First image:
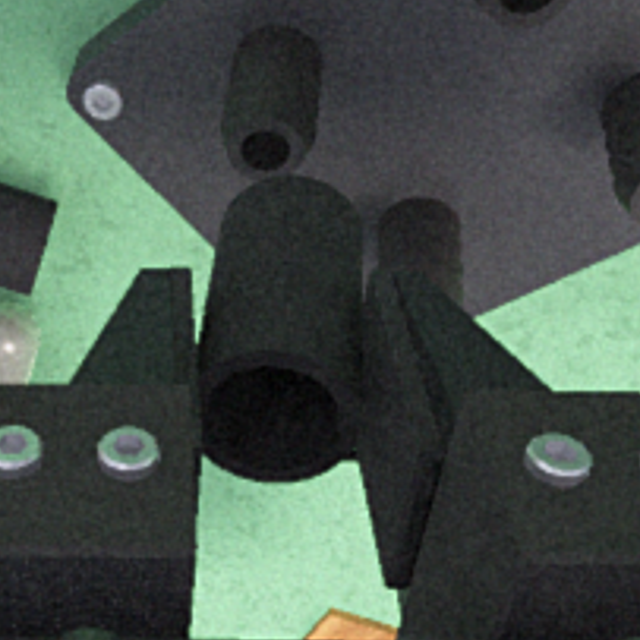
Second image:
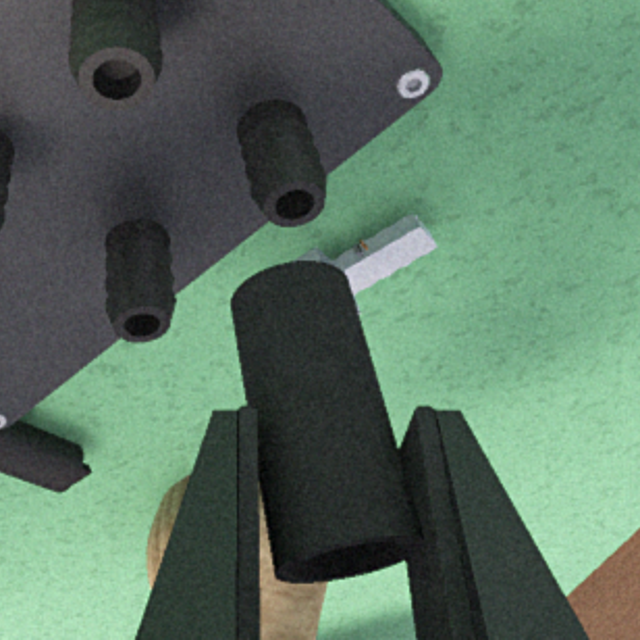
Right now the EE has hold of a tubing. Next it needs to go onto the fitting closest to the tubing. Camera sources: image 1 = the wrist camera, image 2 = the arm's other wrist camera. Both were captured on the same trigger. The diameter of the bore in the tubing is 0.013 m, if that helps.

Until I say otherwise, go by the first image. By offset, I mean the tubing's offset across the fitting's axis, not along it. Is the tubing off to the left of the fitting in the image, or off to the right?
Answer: It's off to the right.
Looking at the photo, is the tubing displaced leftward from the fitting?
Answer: No
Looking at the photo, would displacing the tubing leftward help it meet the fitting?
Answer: Yes
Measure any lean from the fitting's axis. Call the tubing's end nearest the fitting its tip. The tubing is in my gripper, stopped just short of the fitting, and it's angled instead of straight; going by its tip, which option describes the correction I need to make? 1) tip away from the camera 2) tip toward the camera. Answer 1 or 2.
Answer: 2
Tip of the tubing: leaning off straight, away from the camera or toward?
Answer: Away
